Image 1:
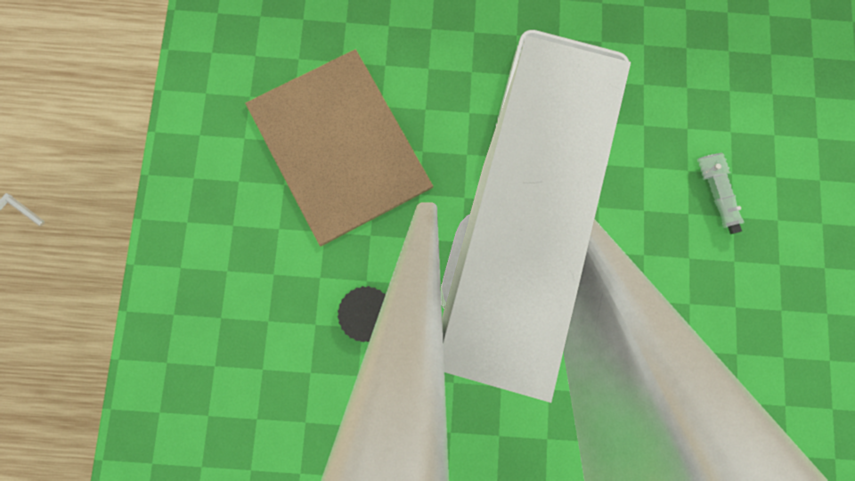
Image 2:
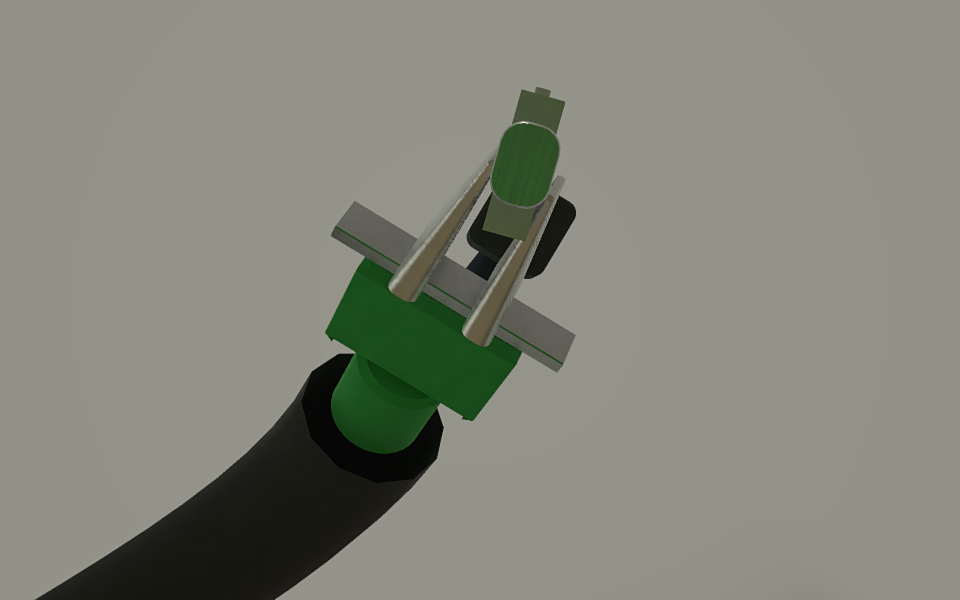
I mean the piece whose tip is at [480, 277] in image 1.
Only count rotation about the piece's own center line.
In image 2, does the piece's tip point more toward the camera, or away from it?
toward

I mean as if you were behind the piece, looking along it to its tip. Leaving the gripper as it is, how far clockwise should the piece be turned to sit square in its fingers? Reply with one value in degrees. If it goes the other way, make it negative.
-15.6

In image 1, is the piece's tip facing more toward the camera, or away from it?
away
